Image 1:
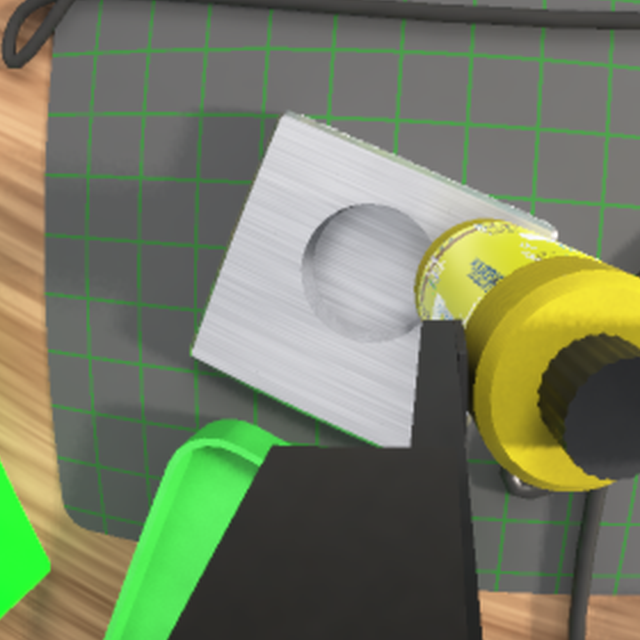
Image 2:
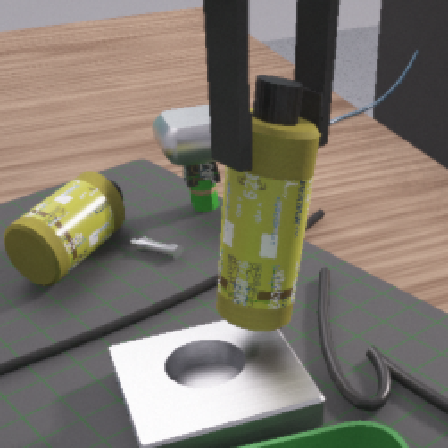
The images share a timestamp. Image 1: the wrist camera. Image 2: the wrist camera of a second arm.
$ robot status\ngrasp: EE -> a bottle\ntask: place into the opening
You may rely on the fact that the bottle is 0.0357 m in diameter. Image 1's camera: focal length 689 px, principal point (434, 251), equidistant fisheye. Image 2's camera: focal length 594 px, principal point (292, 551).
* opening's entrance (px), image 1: (369, 274)
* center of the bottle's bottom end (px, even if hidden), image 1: (482, 287)
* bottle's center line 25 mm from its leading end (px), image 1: (507, 309)
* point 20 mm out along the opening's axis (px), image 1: (356, 285)
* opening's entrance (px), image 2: (204, 362)
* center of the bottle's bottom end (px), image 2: (253, 315)
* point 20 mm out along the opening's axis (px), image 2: (198, 324)
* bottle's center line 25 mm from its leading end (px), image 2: (259, 261)
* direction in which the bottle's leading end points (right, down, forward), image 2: [-0.16, 0.69, 0.71]
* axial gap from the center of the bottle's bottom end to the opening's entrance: 11.0 mm
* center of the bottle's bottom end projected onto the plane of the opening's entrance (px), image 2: (255, 336)
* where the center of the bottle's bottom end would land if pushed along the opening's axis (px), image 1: (482, 280)

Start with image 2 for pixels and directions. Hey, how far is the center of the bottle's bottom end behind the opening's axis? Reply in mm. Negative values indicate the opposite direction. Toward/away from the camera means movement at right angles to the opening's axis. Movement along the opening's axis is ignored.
17.5

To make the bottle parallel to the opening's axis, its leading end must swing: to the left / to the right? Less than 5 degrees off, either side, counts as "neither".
right

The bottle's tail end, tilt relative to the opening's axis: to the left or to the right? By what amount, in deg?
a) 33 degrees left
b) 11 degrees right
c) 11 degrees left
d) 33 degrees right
b

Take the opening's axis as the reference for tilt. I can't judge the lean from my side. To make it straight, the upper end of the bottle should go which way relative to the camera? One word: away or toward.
toward

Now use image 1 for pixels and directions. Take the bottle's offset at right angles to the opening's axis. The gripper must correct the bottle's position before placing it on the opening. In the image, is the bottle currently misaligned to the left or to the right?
To the right

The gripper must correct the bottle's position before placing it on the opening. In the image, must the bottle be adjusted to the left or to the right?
To the left
